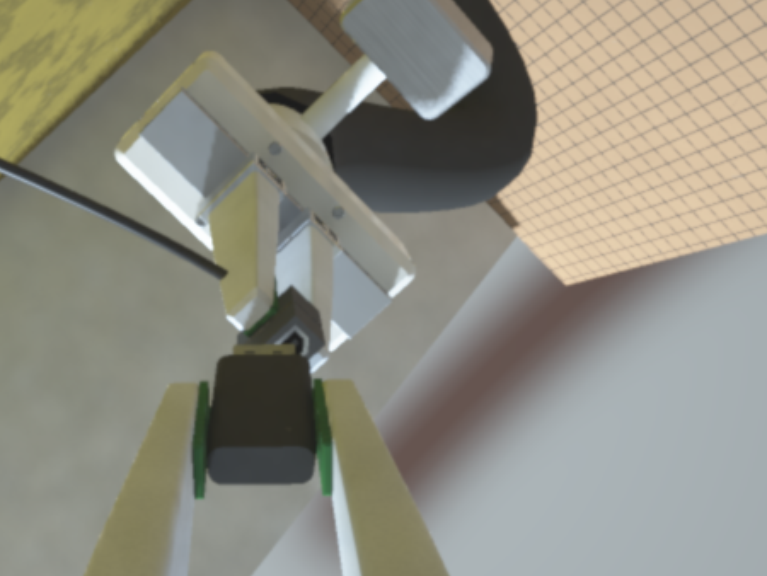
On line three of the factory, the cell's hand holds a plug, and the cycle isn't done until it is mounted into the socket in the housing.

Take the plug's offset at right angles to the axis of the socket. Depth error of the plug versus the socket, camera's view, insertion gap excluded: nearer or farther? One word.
nearer
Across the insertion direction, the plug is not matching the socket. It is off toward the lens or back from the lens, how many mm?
Toward the lens, 4.1 mm.
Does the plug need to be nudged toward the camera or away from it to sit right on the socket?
Away from it
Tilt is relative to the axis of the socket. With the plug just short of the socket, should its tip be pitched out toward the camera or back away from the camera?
Back away from the camera
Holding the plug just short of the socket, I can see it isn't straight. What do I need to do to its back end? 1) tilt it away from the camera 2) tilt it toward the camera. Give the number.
2
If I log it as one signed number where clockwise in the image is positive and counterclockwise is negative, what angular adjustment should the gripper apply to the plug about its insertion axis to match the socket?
-44°
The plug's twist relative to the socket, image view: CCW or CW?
CW
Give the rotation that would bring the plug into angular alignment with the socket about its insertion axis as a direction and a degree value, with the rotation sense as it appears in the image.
anticlockwise 44 deg
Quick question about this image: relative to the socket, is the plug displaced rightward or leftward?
It's displaced leftward.
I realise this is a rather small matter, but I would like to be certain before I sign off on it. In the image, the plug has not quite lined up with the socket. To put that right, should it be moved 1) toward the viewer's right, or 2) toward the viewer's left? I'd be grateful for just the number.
1
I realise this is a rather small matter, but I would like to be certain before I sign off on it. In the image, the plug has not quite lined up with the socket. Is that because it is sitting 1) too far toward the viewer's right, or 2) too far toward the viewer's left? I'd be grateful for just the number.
2
